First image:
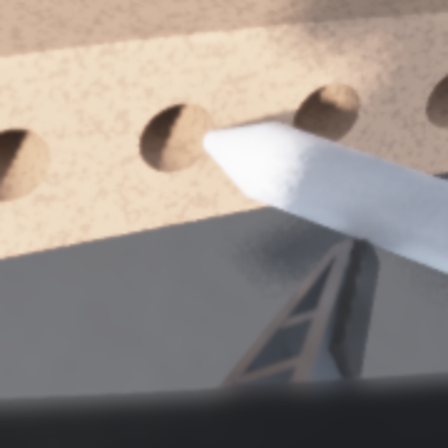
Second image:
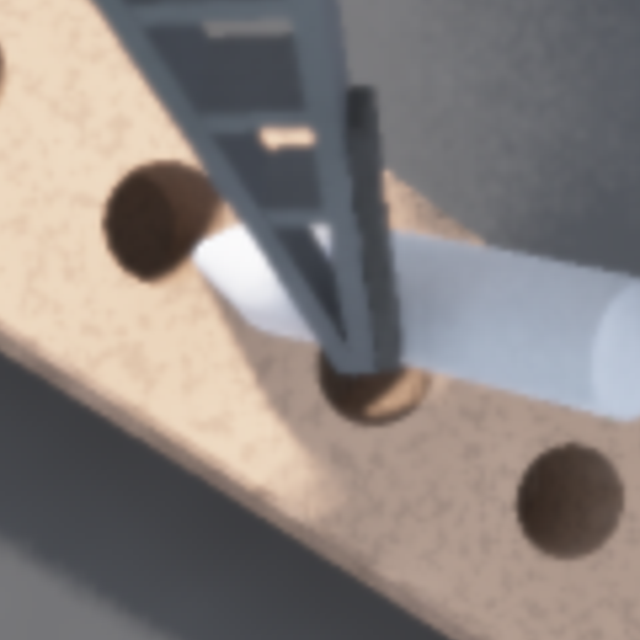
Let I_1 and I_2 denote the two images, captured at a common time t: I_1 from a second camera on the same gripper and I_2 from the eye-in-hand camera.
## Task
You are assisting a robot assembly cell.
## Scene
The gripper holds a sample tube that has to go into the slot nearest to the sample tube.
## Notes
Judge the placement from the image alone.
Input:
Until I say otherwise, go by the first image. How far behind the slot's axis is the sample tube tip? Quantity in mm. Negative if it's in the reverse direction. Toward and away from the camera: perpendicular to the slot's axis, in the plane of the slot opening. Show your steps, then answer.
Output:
The first image: tip at [210, 140], slot at [177, 138]
The second image: tip at [206, 256], slot at [164, 222]
Let g be the gap along the axis, d the offset away from the first image's camera, and s the offset to the right in the first image
s ≈ 3.5 mm
In the first image it looks 2.6 mm out along the axis: 0.64 g + 0.77 d - 0.02 s = 2.6
In the second image it looks 3.2 mm across the axis (down is positive): 0.99 d + 0.1 s = 3.2
Solving: g = 0.7 mm, d = 2.9 mm
Final answer: 2.9
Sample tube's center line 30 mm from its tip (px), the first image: [404, 211]
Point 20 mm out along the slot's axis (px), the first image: [236, 229]
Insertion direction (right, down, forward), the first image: [-0.55, -0.59, 0.59]
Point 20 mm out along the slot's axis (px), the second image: [222, 218]
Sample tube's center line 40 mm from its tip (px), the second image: [575, 335]
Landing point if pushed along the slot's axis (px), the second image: [204, 256]
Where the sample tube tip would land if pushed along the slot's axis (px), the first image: [207, 137]
